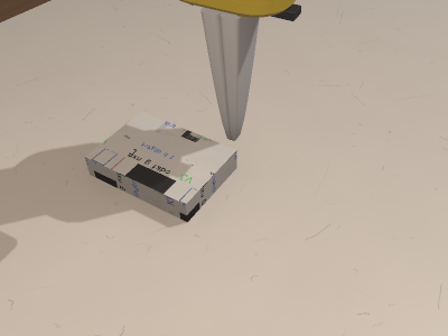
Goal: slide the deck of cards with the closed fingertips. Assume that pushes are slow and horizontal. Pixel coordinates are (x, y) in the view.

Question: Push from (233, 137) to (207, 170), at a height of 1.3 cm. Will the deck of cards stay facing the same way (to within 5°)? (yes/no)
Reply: no
